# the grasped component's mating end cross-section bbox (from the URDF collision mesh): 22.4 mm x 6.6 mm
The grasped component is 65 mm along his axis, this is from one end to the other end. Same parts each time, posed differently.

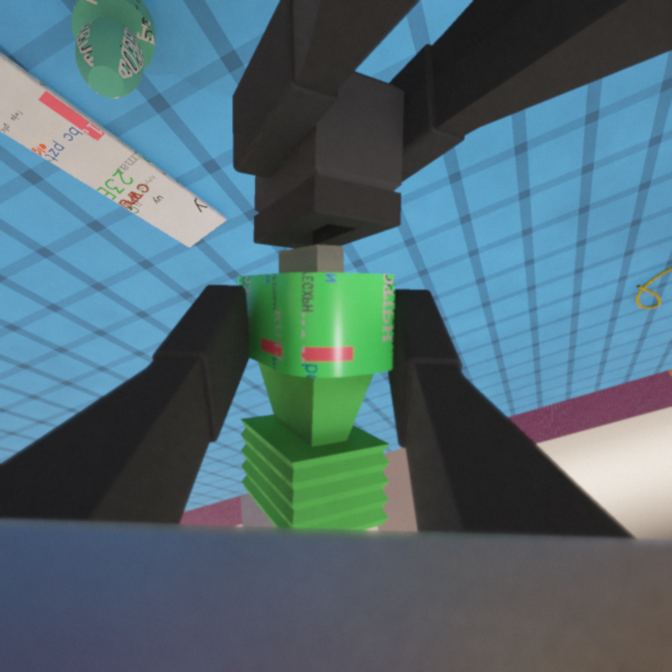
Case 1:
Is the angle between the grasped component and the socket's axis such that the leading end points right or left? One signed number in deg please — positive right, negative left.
-1.4

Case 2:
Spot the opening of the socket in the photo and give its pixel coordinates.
[319, 235]

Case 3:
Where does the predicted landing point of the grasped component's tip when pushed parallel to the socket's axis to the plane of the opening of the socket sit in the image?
[309, 234]

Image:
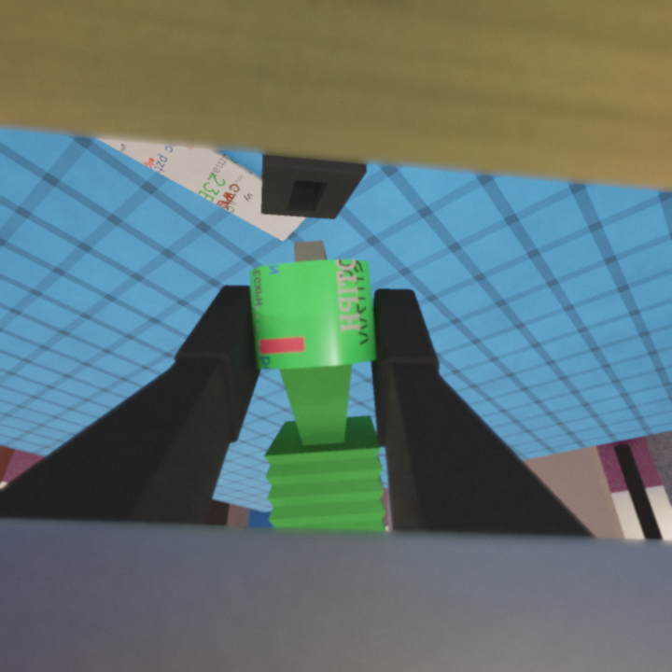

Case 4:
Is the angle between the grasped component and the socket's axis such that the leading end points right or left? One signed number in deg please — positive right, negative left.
-5.7

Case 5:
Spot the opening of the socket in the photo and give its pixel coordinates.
[305, 197]

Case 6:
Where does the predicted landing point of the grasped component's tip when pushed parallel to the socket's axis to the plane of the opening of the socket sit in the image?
[313, 198]

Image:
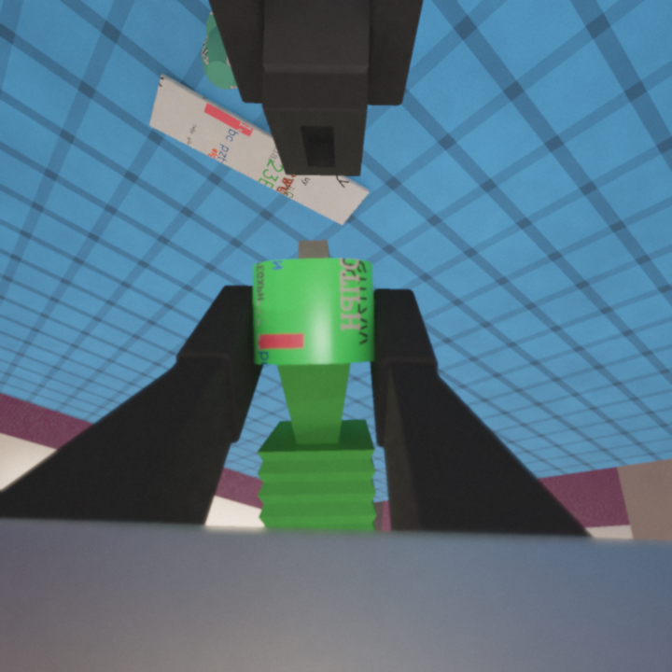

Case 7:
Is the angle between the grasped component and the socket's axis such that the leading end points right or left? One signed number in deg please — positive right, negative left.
-2.7

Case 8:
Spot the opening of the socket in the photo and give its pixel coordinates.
[319, 148]

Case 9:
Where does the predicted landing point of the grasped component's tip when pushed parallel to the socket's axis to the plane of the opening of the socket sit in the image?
[318, 152]

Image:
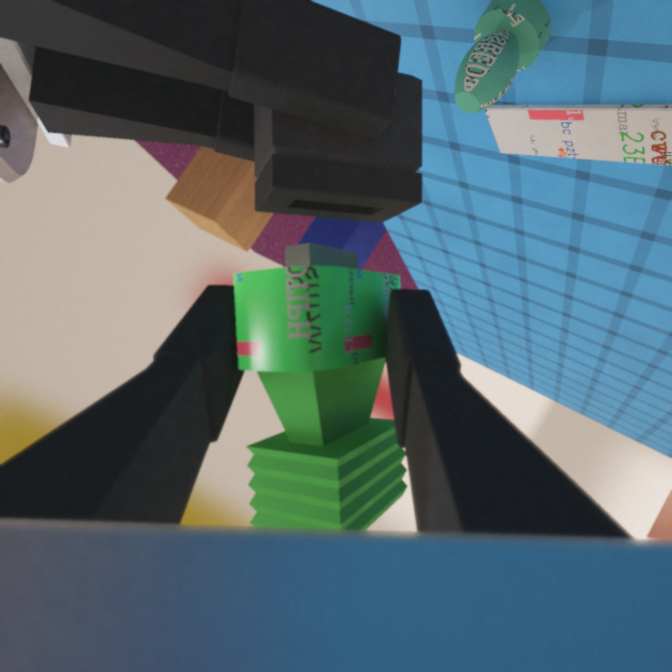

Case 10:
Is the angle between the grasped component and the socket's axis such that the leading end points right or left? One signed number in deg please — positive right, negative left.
-2.3

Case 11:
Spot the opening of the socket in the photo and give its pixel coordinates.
[336, 207]

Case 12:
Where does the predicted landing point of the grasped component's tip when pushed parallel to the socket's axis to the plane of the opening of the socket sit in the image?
[323, 203]

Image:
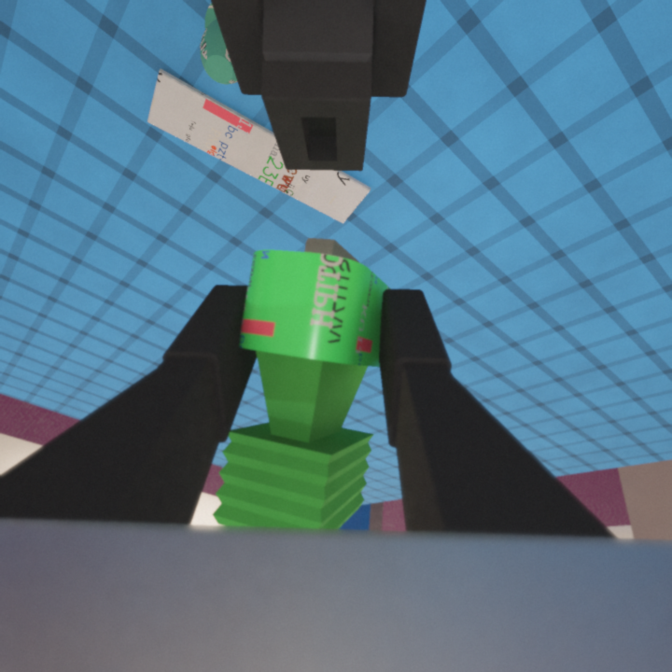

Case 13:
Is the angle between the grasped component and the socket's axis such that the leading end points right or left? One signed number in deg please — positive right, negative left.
+7.2

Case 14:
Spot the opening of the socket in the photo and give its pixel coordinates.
[320, 141]

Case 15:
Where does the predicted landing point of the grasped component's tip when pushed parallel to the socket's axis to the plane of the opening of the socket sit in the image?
[338, 152]

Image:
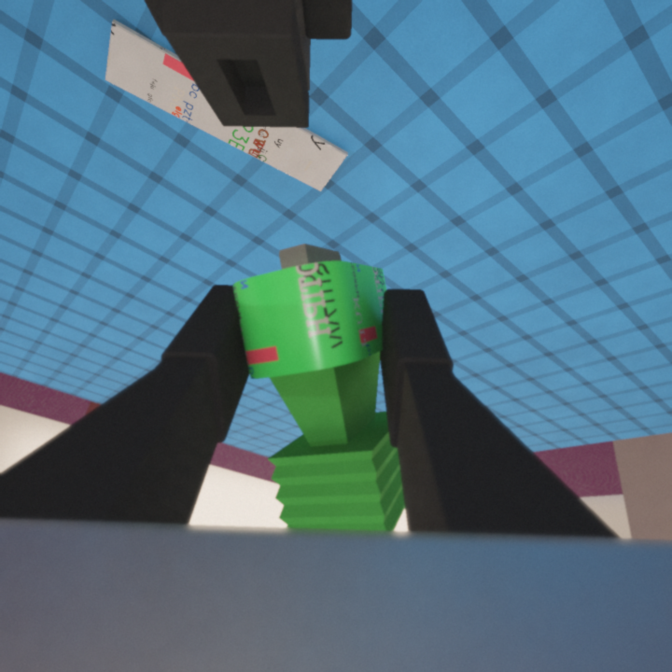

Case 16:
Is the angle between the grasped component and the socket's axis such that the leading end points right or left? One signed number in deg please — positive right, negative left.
-11.7

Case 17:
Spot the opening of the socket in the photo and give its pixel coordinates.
[250, 91]

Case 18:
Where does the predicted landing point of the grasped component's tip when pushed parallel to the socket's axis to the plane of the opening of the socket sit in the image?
[314, 125]

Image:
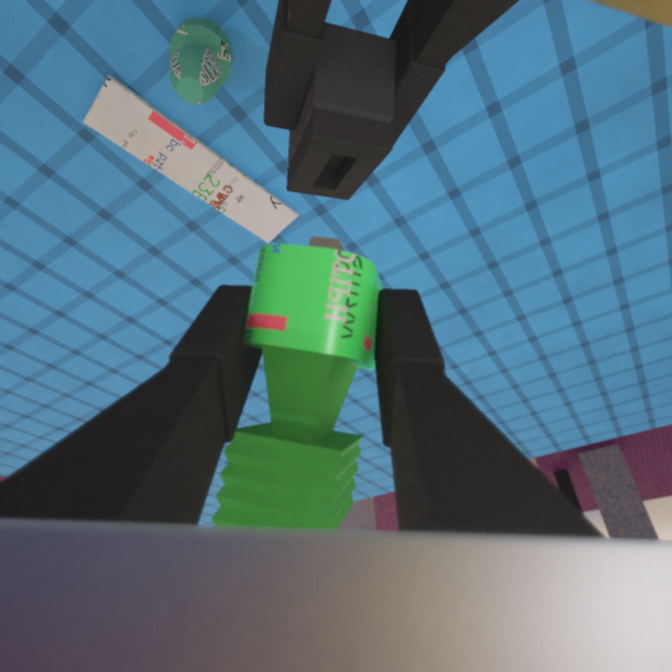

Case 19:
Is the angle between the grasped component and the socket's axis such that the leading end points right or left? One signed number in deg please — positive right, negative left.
+6.6

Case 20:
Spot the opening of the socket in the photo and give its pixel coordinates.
[333, 173]

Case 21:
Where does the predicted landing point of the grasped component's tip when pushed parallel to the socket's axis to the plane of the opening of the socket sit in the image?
[338, 144]

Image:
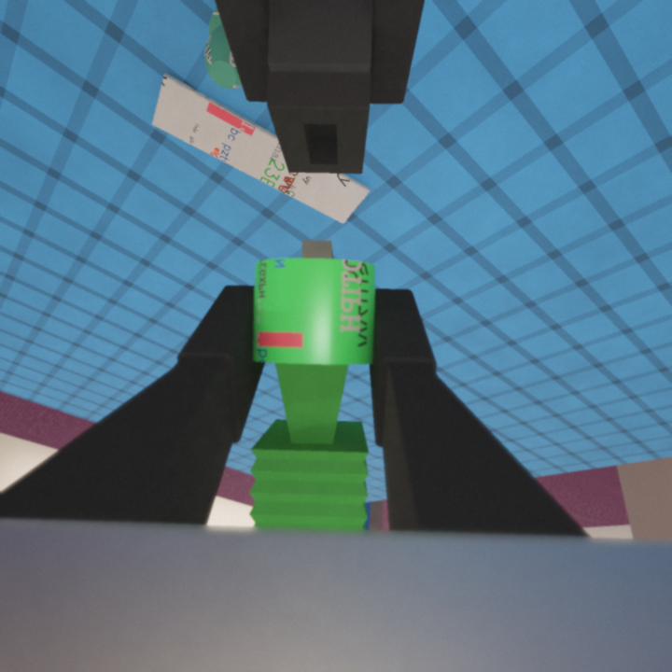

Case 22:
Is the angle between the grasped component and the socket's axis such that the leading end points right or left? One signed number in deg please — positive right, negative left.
0.0

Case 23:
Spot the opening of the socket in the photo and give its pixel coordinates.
[322, 146]

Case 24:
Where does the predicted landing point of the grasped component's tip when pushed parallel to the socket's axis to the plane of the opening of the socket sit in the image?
[322, 146]
